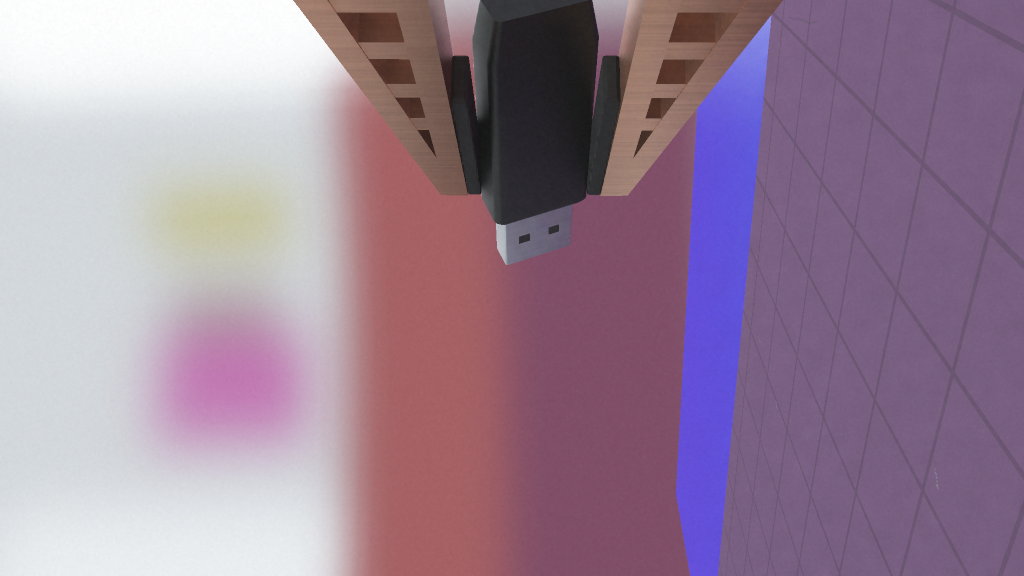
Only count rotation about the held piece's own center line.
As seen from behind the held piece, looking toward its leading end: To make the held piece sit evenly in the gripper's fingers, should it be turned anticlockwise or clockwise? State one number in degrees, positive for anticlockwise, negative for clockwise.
-23

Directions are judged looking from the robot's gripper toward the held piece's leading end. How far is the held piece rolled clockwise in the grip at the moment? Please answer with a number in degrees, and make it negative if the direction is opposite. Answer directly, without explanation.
-23
